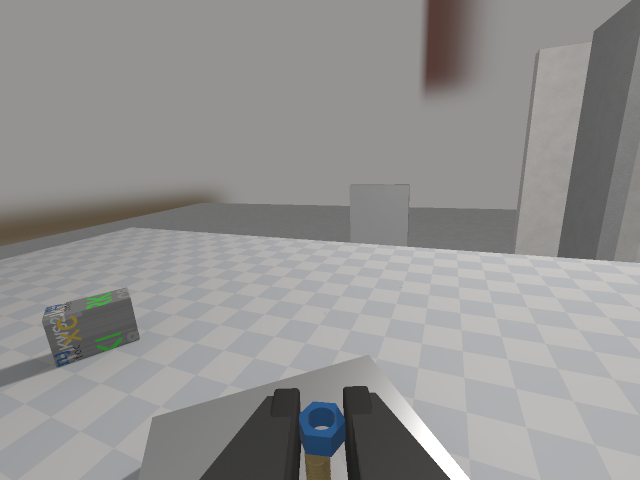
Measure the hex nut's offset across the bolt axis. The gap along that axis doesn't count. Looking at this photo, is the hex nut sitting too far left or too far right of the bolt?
It's sitting too far right.

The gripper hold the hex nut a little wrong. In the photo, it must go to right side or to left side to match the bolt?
Left side

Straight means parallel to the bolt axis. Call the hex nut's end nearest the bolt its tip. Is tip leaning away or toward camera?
toward
